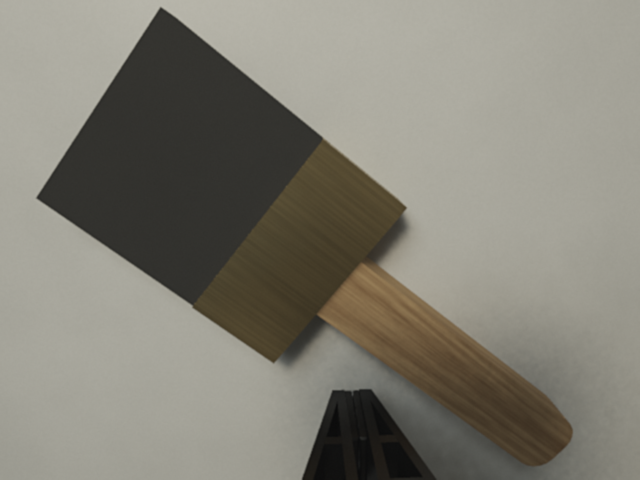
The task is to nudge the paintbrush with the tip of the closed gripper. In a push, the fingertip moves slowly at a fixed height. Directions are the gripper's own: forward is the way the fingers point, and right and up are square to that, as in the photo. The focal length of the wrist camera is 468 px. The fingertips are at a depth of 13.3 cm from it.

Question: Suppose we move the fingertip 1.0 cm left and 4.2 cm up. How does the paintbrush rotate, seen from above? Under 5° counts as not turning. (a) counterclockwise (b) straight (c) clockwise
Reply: b

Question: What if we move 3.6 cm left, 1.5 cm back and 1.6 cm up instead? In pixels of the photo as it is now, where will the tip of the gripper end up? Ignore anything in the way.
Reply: (211, 396)
